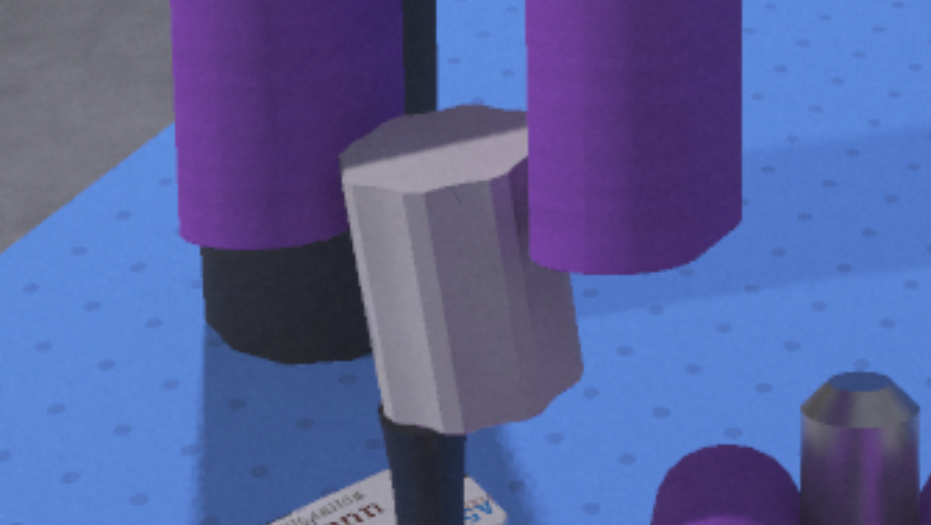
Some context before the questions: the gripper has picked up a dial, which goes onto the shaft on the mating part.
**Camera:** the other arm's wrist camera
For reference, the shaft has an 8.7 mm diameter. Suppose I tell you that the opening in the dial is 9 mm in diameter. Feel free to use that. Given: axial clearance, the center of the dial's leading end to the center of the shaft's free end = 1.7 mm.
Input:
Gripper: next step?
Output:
Swing the dial's rear end 6° right and 11° farther from the camera, pivoting on its leading end. Shift the dial 27.1 mm right and 3.2 mm farther from the camera. Then guide it straight on.
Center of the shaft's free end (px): [860, 381]
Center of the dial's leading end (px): [481, 381]
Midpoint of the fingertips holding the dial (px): [464, 225]
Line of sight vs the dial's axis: 61°
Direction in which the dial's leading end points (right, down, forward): [0.09, 0.94, 0.34]
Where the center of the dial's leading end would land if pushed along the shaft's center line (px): [482, 404]
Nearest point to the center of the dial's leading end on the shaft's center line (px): [860, 359]
